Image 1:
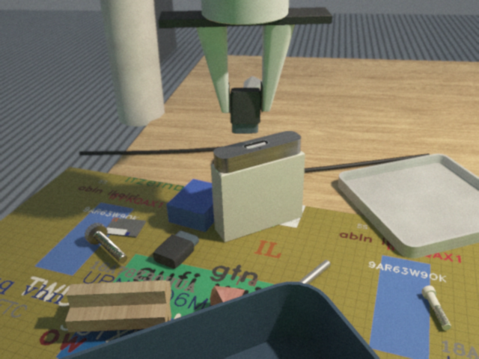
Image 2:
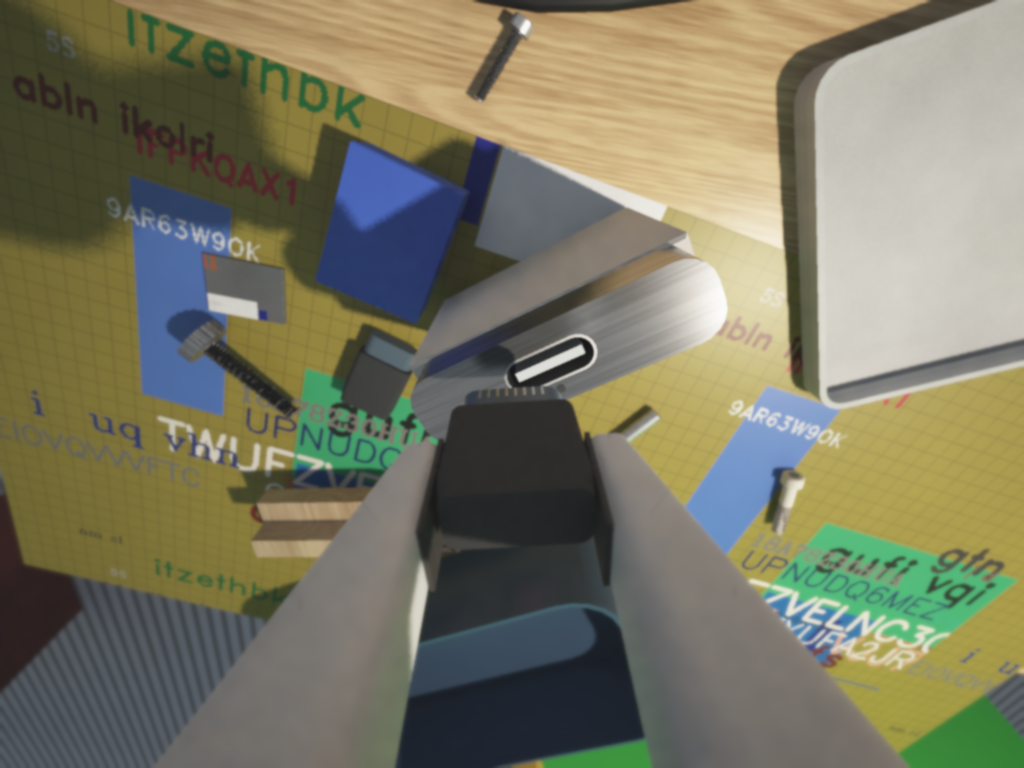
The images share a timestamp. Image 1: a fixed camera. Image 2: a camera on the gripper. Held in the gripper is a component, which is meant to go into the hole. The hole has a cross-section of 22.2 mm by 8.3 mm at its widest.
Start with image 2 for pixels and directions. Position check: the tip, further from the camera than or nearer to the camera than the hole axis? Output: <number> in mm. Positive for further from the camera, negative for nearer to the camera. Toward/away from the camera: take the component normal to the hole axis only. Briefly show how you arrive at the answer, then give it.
Image 2: tip at [512, 403], hole at [549, 365]
Image 1: tip at [244, 131], hole at [255, 144]
Let g be the gap along the axis, d the offset away from image 2's camera, and s the offset to the right in image 2
s ≈ -9.1 mm
In image 2 it looks 7.1 mm out along the axis: 0.42 g + 0.9 d + 0.09 s = 7.1
In image 1 it looks 10.3 mm out along the axis: 0.89 g - 0.45 d + 0.04 s = 10.3
Solving: g = 13.3 mm, d = 2.6 mm
=> 2.6
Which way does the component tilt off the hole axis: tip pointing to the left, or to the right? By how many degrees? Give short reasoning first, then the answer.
Tip at [512, 403]
30 mm back along its center line: [515, 494]
If it were straight, that would be at [508, 497]
The difference has a component of 7.2 px to the right
At about 6.37 px/mm, that's 7.2 / 6.37 = 1.1 mm
Its tail end leans asin(1.1 / 30) = 2° that way, so its tip points to the left
=> 2 deg left
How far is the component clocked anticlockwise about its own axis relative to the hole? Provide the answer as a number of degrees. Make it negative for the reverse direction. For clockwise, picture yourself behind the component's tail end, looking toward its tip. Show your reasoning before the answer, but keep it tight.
Across its tip, its midline runs from [462, 406] to [561, 400]
Matched to the hole, that would run from [468, 423] to [557, 383]
So it's rolled about 23° clockwise
=> -23
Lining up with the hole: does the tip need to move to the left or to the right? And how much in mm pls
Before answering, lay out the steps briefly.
Tip at [512, 403], hole at [549, 365]
Gap along the axis ≈ 13.4 mm
Pushed straight in, it lands at [513, 377]
Its miss has a component of 37.4 px to the left
Scale that way ≈ 4.13 px/mm
Offset = 37.4 / 4.13 = 9.1 mm
=> 9.1 mm right
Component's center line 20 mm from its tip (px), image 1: [245, 108]
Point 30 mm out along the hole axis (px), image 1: [255, 111]
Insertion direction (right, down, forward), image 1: [0.03, 0.85, 0.52]
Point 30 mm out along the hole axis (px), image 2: [559, 433]
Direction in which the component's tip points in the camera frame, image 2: [0.00, -0.43, 0.90]
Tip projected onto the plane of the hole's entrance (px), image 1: [245, 146]
